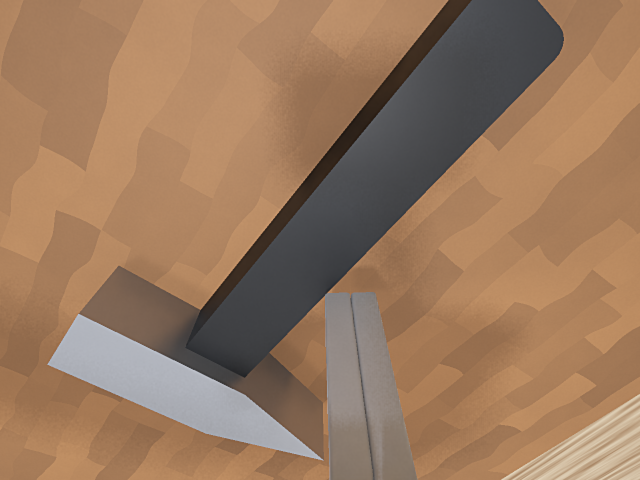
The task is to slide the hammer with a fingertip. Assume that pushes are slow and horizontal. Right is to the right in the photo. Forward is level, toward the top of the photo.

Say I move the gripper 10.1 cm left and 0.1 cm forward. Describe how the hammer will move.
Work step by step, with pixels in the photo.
The push goes from (349, 315) to (65, 315).
In the photo, it goes mostly left.
The center of mass is at (202, 355). Projected to the push's height, it's at (195, 375).
The push's line passes above the center of mass.
Pushing left, above the center of mass, turns it counterclockwise.
Answer: It slides, and turns counterclockwise by about 15° (seen from above).

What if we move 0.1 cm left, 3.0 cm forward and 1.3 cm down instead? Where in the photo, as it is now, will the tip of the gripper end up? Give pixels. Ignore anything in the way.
(348, 223)

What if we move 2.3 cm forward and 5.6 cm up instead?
(375, 407)

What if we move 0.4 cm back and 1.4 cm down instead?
(346, 298)

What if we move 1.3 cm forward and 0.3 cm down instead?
(350, 279)

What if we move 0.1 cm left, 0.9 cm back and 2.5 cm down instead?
(341, 294)

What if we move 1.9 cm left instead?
(297, 315)

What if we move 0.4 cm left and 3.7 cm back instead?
(336, 386)
